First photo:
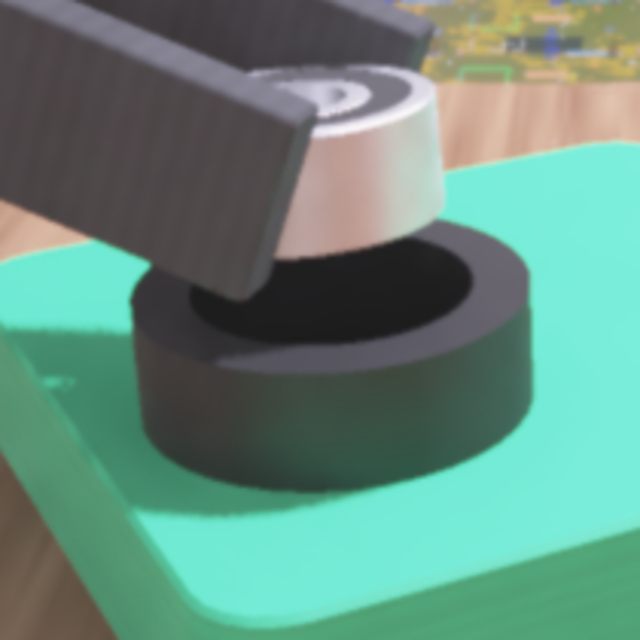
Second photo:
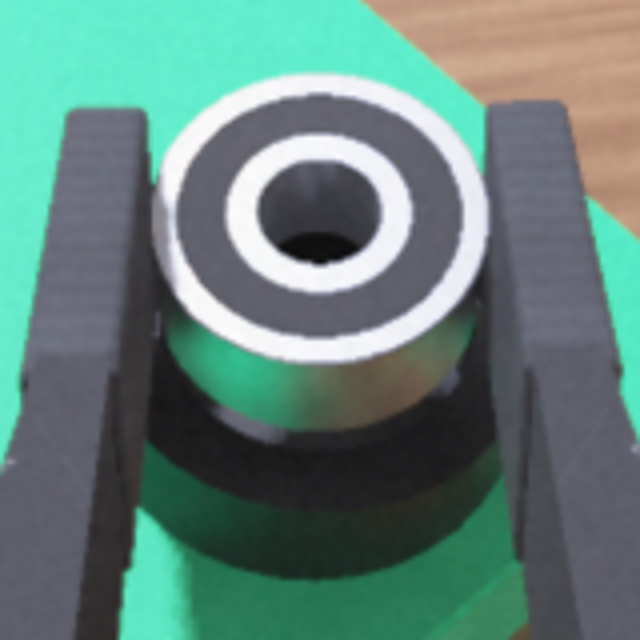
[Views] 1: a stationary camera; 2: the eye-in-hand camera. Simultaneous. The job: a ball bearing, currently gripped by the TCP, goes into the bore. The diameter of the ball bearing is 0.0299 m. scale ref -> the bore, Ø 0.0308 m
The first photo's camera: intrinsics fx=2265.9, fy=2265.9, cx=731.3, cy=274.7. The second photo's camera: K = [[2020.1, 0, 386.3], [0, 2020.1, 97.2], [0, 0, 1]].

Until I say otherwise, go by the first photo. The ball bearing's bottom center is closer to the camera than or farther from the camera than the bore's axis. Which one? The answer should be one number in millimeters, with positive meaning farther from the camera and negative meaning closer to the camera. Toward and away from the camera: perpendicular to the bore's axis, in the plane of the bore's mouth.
1
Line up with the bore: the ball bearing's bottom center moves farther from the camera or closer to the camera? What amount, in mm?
1 mm closer
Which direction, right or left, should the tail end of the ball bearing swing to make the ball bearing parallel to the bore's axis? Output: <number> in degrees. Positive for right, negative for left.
2
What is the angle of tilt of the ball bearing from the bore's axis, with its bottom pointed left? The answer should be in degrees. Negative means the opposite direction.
-2
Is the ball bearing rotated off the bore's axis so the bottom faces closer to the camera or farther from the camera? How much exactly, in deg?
5° closer
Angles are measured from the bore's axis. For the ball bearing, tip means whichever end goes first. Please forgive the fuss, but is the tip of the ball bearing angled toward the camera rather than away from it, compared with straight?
Yes
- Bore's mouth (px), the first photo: [332, 285]
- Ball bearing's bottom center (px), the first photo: [307, 213]
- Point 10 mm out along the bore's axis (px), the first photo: [326, 200]
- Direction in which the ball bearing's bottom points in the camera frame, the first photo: [0.05, 0.94, 0.33]
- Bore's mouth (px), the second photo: [317, 309]
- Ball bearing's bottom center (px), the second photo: [318, 283]
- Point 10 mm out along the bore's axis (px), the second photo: [325, 249]
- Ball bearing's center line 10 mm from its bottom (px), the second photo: [319, 227]
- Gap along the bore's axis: 8 mm
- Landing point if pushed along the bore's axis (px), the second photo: [311, 331]
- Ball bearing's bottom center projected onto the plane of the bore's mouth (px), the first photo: [312, 281]
